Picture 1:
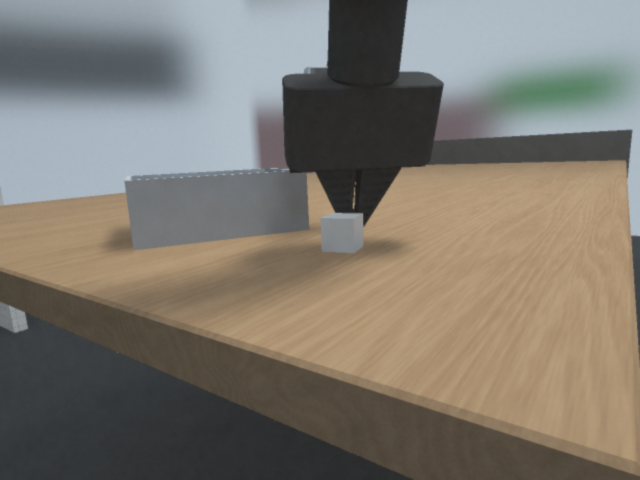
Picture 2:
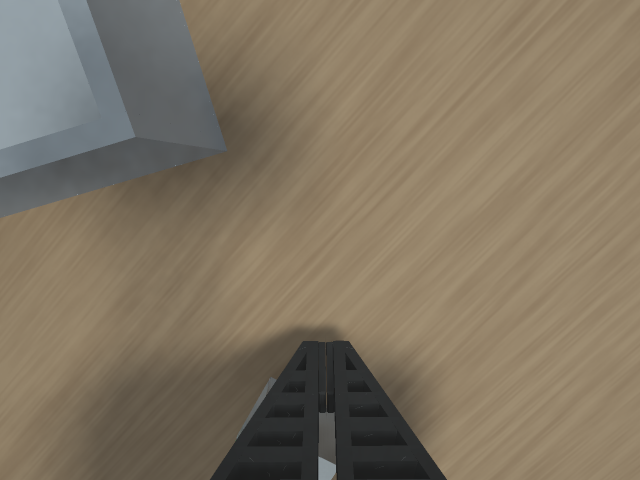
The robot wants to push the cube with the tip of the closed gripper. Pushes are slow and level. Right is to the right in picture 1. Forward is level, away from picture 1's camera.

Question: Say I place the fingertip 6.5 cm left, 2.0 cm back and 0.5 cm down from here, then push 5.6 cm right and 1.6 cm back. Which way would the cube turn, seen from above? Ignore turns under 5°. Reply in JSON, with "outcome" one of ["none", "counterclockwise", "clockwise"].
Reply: {"outcome": "counterclockwise"}
